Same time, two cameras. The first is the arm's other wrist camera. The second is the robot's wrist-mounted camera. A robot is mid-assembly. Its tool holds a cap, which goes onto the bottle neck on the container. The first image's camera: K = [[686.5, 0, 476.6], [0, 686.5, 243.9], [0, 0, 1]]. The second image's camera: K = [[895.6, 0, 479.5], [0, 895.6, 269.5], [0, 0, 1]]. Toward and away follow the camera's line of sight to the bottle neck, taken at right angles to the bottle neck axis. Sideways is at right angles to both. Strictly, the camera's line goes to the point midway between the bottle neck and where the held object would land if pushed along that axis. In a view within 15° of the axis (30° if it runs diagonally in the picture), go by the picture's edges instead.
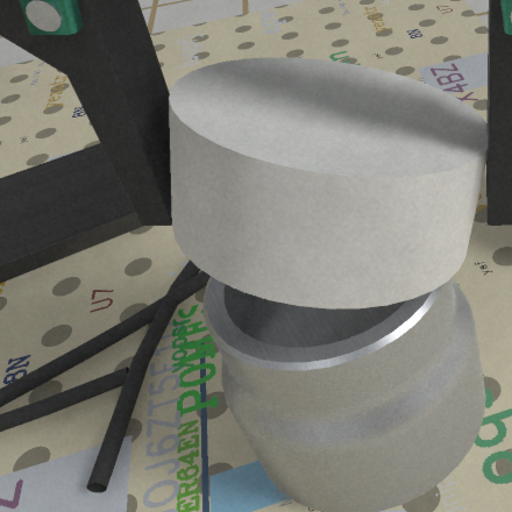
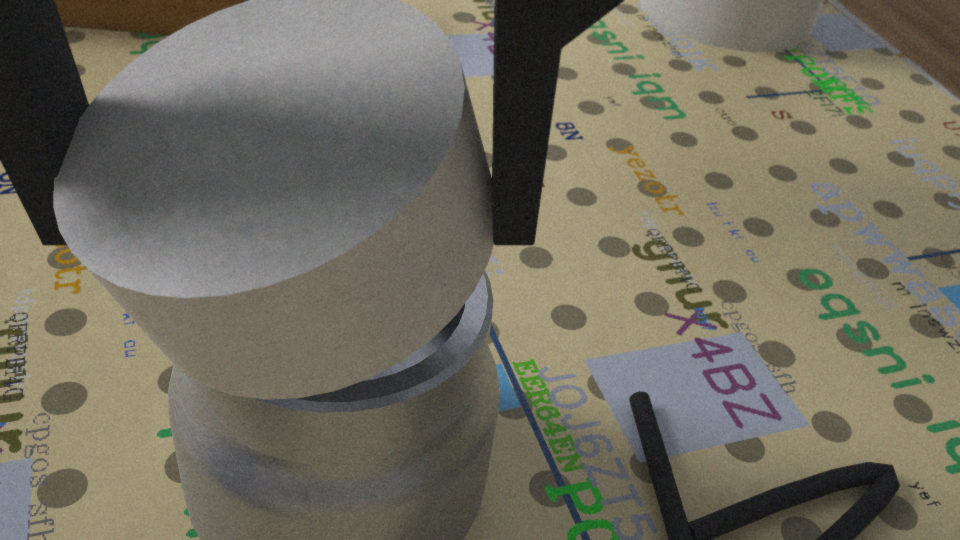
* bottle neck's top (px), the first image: x=325, y=269
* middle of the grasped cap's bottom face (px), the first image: x=327, y=225
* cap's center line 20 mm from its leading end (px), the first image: x=337, y=130
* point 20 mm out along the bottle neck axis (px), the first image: x=299, y=192
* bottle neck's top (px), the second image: x=338, y=286
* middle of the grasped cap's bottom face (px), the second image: x=317, y=237
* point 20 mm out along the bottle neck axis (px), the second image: x=337, y=185
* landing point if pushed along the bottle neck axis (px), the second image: x=318, y=289
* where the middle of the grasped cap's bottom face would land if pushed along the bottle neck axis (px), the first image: x=340, y=264
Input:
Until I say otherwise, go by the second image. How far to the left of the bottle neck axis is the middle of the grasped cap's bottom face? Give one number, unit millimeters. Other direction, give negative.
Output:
3
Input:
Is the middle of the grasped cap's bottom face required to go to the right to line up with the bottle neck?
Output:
yes
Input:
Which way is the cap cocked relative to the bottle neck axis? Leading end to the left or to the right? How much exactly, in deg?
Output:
right, 18.2°
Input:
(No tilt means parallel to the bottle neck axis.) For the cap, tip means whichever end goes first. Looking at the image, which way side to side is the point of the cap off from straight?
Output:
Right
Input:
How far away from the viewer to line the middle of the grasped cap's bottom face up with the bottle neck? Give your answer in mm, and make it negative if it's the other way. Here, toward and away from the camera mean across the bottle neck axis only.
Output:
1
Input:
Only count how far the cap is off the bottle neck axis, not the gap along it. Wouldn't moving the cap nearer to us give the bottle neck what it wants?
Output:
No
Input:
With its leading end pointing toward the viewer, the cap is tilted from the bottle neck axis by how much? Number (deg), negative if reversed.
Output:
-9.7
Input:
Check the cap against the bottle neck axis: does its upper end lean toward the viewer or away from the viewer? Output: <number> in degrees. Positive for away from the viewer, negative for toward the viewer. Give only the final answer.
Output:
-9.7
